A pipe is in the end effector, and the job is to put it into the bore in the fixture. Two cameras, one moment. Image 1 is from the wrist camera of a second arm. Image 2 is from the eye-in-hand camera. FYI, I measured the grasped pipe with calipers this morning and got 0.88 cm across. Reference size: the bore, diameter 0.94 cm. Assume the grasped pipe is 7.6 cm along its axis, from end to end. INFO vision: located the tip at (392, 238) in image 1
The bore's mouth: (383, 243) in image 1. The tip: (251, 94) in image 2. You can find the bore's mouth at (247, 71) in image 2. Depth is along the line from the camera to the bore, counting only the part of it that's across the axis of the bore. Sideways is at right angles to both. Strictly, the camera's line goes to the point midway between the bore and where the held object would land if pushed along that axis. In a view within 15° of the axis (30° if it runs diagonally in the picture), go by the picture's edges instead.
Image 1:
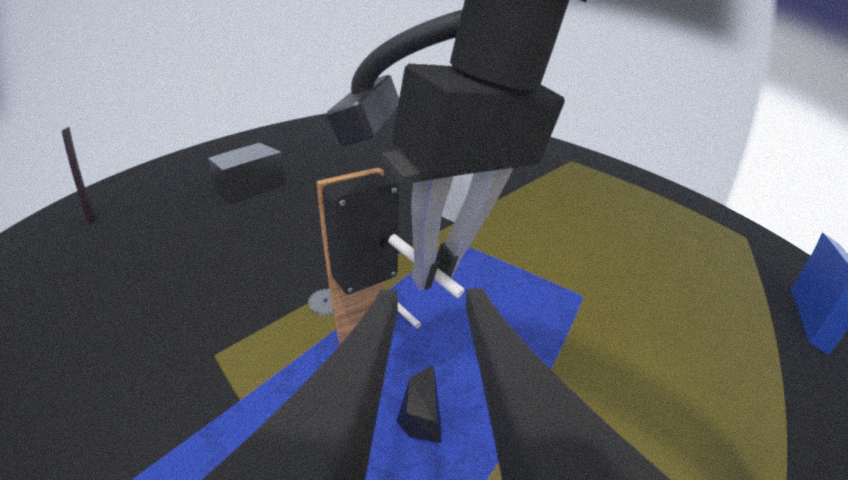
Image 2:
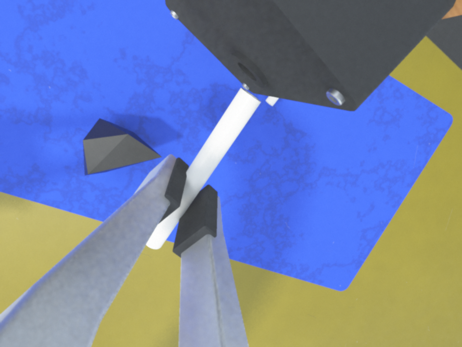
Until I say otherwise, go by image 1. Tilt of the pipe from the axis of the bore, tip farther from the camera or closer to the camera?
Closer
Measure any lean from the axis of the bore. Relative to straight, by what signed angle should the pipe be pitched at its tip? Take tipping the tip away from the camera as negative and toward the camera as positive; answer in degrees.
-14°
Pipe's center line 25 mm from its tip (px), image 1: (412, 255)
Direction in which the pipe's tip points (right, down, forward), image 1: [-0.71, -0.55, 0.44]
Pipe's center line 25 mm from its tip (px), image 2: (213, 150)
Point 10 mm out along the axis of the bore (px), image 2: (228, 92)
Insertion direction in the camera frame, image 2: [0.67, -0.74, -0.11]
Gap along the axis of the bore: 5.6 mm
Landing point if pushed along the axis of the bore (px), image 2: (261, 82)
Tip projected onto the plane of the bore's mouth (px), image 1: (389, 235)
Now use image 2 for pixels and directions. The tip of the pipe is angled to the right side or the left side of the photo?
It is angled to the left side.
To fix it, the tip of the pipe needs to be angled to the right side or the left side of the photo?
It needs to be angled to the right side.
